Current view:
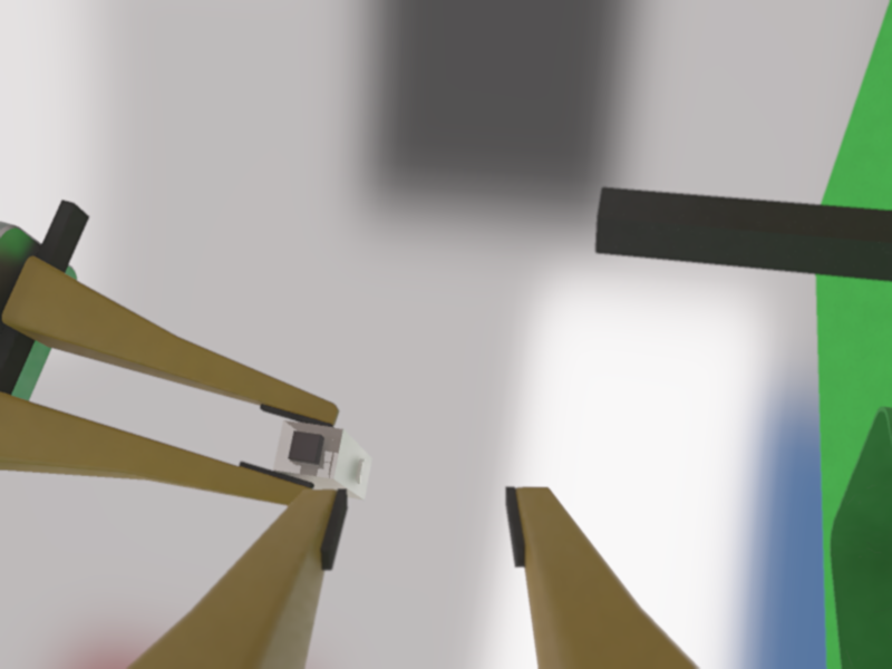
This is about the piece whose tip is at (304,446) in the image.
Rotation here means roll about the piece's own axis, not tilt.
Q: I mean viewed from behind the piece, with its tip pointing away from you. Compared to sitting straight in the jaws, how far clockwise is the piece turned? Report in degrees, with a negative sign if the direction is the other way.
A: 8
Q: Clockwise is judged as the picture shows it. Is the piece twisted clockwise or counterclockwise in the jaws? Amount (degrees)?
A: 8° counterclockwise
